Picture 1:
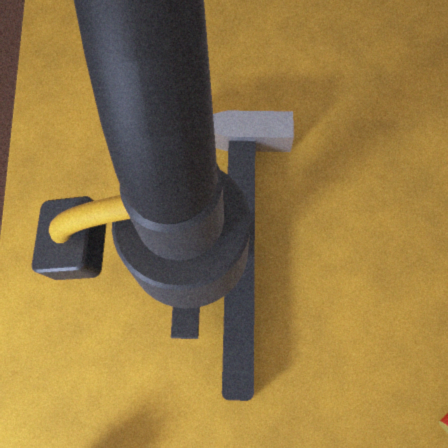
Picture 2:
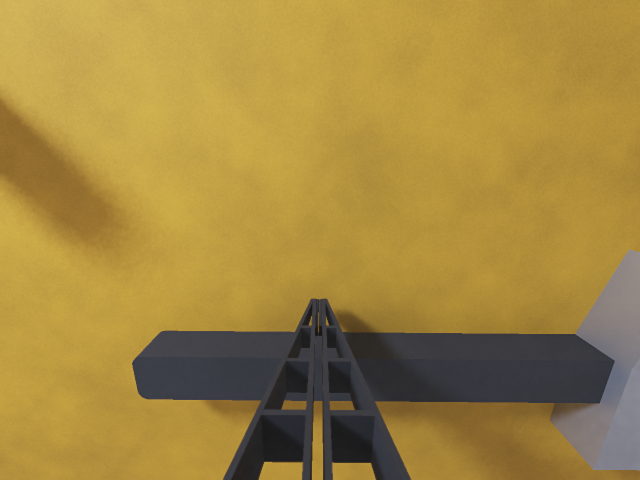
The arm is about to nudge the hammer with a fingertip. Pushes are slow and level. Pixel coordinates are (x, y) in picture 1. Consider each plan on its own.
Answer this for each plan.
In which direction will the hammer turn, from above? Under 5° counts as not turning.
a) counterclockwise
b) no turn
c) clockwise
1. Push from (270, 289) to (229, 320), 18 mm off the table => c
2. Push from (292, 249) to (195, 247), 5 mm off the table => c
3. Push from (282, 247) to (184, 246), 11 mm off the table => c
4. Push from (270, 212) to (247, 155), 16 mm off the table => c
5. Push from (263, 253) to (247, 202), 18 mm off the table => c
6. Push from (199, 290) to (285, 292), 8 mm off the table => a
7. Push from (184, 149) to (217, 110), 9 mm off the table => c
